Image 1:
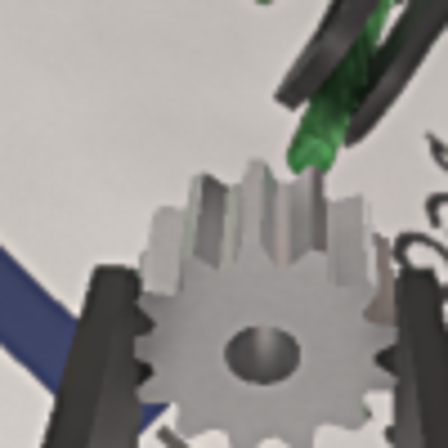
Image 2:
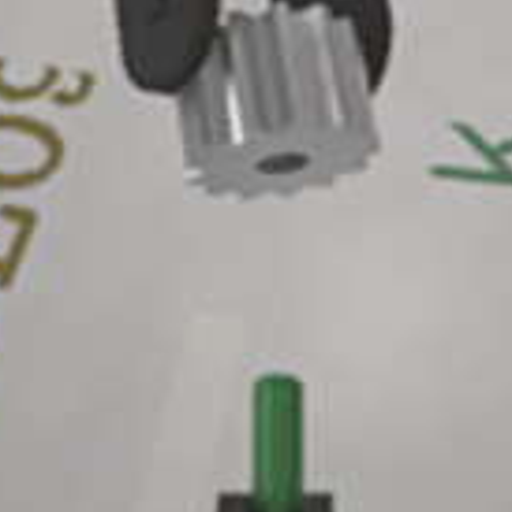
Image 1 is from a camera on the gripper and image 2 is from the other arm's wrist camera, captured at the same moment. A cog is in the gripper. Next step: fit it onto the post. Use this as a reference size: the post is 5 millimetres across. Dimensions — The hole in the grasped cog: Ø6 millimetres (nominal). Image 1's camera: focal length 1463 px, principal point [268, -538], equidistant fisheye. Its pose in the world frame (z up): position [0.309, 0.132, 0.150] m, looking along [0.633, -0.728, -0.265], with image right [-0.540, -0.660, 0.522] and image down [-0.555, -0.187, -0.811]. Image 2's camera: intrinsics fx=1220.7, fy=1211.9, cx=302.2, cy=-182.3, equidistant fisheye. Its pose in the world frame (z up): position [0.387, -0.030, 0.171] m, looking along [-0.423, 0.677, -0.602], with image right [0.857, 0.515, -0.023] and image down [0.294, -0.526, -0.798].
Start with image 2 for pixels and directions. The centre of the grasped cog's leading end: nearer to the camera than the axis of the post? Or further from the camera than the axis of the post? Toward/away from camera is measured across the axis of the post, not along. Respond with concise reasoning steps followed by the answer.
Image 2: leading end at [282, 163], post at [278, 377]
Image 1: leading end at [266, 265], post at [308, 161]
Let g be the gap along the axis, d the offset away from image 2's camera, and s the offset to the right in image 2
s ≈ 0.2 mm
In image 2 it looks 23.6 mm out along the axis: 0.95 g - 0.3 d = 23.6
In image 1 it looks 10.1 mm out along the axis: 0.48 g + 0.85 d - 0.21 s = 10.1
Solving: g = 24.3 mm, d = -1.8 mm
Final answer: Nearer
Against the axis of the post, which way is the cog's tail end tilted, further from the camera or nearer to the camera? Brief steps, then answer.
Leading end at [282, 163]
10 mm back along its center line: [269, 83]
If it were straight, that would be at [283, 86]
The difference has a component of 4.1 px nearer to the camera
At about 4.53 px/mm, that's 4.1 / 4.53 = 0.9 mm
Its tail end leans asin(0.9 / 10) = 5° that way, so its leading end points further from the camera
Final answer: Nearer
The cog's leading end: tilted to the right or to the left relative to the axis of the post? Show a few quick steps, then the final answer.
Leading end at [282, 163]
10 mm back along its center line: [269, 83]
If it were straight, that would be at [283, 86]
The difference has a component of 14.4 px to the left
At about 8.88 px/mm, that's 14.4 / 8.88 = 1.6 mm
Its tail end leans asin(1.6 / 10) = 9° that way, so its leading end points to the right
Final answer: Right
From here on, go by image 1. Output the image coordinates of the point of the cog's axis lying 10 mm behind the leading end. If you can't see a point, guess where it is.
[263, 326]
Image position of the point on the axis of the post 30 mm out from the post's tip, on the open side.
[243, 312]
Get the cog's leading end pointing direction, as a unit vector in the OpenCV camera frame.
[0.02, 0.00, 1.00]
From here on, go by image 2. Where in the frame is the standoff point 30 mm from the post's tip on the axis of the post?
[281, 125]
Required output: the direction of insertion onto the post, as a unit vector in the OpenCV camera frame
[0.00, 0.72, -0.69]
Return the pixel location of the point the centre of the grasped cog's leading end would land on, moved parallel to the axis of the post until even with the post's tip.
[280, 372]
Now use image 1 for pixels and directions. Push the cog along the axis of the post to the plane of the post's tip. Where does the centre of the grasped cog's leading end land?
[315, 148]
